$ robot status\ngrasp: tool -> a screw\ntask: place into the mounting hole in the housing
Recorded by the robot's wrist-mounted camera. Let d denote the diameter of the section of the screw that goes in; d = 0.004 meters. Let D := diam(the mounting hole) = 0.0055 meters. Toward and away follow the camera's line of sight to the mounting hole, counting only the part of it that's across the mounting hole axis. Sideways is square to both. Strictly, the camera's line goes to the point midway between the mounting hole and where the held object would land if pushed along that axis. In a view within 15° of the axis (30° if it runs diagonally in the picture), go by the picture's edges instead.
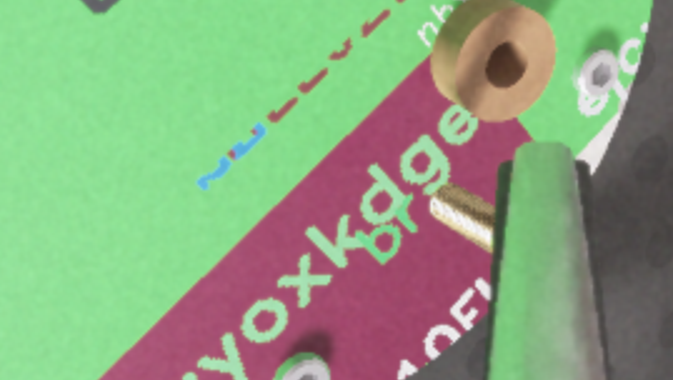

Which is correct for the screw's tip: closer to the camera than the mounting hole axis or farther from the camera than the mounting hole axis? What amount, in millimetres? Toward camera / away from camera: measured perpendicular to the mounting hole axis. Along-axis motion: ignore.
0.0 mm
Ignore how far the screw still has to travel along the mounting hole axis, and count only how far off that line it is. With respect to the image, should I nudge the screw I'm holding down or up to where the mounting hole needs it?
up
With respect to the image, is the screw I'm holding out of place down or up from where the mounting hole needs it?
down
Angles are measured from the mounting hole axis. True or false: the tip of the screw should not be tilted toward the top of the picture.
False
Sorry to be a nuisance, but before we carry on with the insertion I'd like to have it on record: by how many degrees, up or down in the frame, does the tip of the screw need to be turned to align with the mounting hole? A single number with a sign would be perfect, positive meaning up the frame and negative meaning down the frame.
+4°
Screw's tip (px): (445, 200)
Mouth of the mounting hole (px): (507, 64)
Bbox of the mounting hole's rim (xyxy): [485, 40, 528, 88]
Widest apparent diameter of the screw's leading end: 40 px
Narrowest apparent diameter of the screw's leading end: 31 px
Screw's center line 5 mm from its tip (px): (470, 215)
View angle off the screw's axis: 36 deg
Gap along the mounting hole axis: 4.2 mm
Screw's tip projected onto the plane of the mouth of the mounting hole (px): (425, 184)
